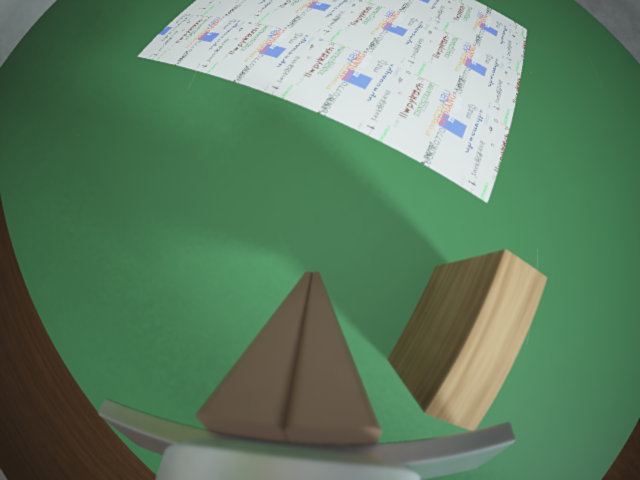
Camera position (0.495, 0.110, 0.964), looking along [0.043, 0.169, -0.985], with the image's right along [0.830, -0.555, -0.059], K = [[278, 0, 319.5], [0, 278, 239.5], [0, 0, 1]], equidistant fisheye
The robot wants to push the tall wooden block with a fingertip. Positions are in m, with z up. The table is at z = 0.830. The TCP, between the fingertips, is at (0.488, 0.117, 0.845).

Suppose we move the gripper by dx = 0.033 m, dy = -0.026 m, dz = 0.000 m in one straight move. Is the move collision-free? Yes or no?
No

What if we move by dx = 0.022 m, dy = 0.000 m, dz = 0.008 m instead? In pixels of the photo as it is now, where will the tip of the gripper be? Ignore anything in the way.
(356, 250)

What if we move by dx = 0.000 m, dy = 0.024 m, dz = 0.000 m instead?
(283, 235)

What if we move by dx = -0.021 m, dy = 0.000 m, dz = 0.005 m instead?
(269, 309)

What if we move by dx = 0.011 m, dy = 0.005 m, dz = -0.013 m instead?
(328, 261)
